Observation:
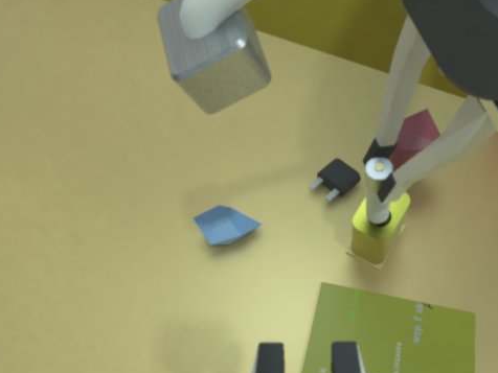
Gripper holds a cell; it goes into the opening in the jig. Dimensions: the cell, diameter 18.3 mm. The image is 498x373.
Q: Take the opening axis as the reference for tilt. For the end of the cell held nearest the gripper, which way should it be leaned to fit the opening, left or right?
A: right
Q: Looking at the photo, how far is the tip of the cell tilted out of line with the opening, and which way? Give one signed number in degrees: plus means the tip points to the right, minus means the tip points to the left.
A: 4°
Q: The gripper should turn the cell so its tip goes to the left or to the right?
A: So the tip goes to the left.
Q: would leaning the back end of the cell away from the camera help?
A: no
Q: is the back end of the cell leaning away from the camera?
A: yes
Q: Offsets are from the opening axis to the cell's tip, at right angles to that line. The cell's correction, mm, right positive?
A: 2.4 mm
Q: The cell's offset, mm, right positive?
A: -2.4 mm
